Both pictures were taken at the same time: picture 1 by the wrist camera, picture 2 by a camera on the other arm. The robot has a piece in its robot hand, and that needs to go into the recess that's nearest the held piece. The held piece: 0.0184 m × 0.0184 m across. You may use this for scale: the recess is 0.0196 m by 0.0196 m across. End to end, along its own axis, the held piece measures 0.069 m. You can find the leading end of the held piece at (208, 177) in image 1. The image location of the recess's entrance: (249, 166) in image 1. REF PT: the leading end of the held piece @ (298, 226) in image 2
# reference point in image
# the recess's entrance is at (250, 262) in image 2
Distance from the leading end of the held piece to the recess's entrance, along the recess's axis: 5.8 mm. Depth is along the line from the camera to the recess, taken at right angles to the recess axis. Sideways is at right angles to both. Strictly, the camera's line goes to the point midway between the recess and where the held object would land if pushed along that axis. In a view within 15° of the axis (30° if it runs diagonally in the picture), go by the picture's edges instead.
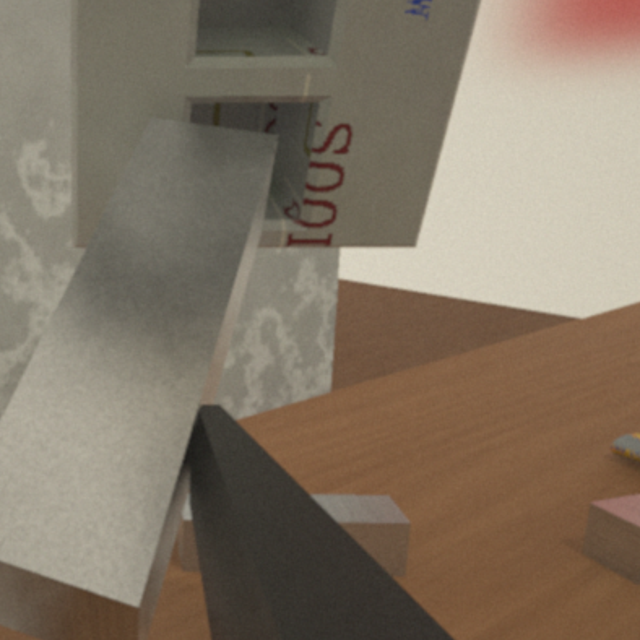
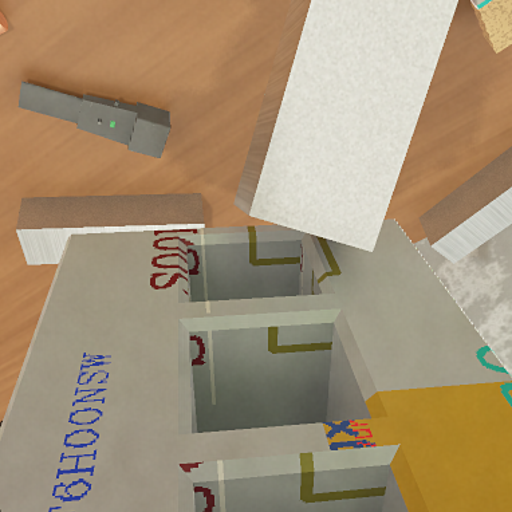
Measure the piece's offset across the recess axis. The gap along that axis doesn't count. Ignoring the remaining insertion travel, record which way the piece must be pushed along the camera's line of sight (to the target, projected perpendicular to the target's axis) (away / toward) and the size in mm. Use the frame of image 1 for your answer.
Away, 3.9 mm
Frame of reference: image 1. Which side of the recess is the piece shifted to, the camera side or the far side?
The camera side, 3.9 mm.
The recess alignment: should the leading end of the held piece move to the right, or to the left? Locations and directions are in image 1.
Right
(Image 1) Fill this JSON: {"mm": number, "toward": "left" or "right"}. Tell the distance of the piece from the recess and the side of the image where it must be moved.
{"mm": 6.3, "toward": "right"}
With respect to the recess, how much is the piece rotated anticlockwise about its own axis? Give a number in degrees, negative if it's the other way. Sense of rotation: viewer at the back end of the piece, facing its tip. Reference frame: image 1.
0
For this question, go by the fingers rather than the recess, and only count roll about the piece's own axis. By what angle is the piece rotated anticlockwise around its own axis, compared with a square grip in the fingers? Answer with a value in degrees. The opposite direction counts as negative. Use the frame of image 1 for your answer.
3
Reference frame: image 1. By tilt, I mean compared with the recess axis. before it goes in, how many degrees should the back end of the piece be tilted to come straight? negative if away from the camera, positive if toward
+6°
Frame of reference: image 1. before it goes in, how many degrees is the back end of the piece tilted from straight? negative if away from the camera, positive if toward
-6°
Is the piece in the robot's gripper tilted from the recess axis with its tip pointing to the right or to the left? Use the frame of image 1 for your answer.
Right
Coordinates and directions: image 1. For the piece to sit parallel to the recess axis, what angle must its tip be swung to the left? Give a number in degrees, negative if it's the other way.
25
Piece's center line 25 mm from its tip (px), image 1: (165, 291)
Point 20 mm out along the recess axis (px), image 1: (277, 217)
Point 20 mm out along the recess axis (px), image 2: (248, 132)
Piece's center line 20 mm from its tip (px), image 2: (339, 92)
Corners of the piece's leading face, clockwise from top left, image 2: (233, 204), (336, 234), (372, 252), (249, 215)
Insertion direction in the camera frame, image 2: [-0.01, 0.83, 0.55]
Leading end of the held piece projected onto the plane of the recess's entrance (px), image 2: (296, 260)
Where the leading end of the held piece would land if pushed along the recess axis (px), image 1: (202, 164)
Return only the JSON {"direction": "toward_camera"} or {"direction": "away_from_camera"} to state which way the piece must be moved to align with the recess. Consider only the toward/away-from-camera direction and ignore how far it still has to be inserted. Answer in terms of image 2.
{"direction": "toward_camera"}
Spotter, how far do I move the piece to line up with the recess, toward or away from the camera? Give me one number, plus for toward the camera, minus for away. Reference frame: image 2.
+0.7 mm
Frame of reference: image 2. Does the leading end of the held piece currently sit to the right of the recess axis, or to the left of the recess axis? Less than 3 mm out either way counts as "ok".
Right
